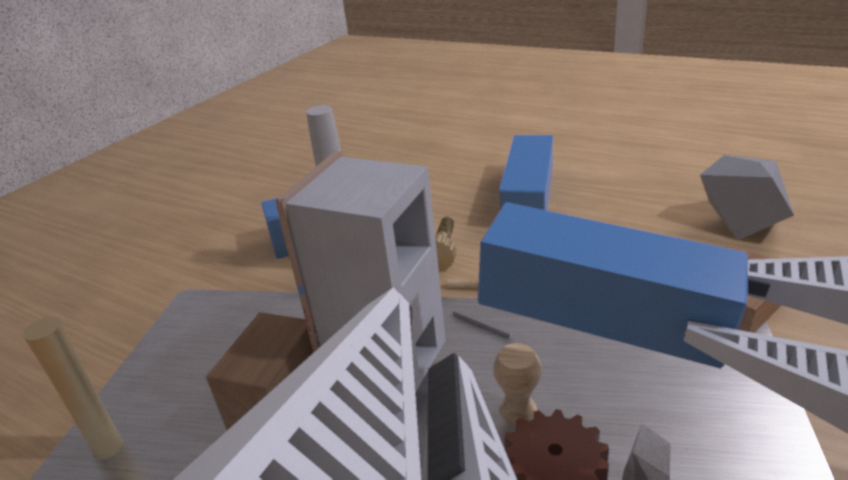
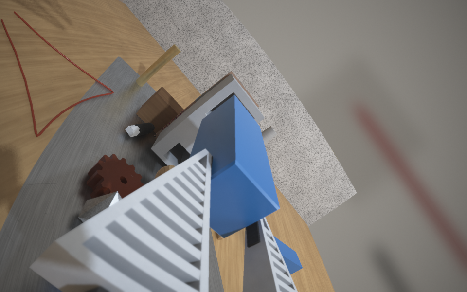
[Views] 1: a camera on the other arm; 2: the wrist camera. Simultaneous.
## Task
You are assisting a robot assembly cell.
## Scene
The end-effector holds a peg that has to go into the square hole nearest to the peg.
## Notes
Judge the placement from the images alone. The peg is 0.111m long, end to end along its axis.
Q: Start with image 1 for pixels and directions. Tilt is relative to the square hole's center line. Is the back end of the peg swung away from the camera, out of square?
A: Yes
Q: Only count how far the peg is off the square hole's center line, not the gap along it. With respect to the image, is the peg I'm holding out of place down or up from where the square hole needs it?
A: down
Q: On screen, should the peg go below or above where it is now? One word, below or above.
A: above
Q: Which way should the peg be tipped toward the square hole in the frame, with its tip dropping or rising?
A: dropping
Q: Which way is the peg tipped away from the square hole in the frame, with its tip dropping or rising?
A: rising
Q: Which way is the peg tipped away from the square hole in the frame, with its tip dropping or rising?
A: rising
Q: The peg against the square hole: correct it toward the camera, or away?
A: away
